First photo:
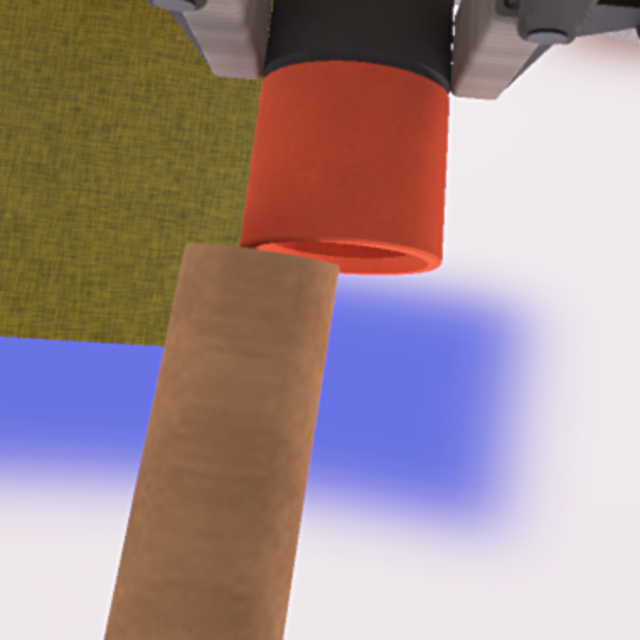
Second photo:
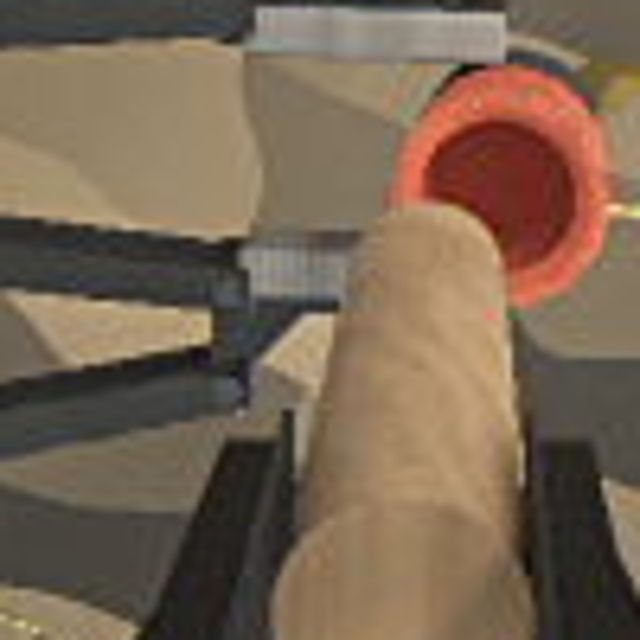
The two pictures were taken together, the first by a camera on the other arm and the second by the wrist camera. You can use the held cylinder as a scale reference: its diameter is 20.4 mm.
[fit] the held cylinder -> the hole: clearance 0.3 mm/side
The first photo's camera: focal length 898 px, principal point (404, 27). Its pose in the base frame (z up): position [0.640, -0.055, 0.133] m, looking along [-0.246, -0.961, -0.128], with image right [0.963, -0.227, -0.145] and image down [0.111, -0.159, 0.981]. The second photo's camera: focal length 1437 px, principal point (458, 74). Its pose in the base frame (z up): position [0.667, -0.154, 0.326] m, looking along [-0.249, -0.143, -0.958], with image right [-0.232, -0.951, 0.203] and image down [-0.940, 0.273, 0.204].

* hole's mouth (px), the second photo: (496, 200)

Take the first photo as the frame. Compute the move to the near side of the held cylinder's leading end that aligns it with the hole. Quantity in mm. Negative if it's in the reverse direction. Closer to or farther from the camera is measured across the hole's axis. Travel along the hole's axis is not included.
-8.3

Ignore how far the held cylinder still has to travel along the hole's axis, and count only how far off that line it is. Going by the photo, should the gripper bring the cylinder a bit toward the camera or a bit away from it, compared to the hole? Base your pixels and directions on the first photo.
A bit away from the camera, 8.3 mm.
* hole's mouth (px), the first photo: (340, 259)
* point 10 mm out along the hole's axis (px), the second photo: (491, 218)
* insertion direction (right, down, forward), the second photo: [0.08, -0.14, 0.99]
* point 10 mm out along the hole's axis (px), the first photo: (334, 332)
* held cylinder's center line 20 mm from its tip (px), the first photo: (233, 419)
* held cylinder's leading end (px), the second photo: (425, 276)
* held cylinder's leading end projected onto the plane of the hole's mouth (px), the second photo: (427, 273)

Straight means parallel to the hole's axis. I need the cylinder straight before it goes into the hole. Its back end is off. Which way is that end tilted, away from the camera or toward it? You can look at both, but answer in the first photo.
Away from the camera.

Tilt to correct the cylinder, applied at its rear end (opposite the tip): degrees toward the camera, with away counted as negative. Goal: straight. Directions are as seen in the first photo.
5°
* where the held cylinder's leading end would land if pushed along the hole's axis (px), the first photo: (264, 242)
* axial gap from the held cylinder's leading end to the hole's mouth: 1.8 mm

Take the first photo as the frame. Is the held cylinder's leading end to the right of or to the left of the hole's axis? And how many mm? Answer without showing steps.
10.6 mm left

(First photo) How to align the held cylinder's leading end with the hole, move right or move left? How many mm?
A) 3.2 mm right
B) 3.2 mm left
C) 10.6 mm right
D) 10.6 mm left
C
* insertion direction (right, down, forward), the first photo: [0.06, -0.91, 0.40]

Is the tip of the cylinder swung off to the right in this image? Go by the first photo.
Yes.
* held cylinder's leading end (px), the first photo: (263, 255)
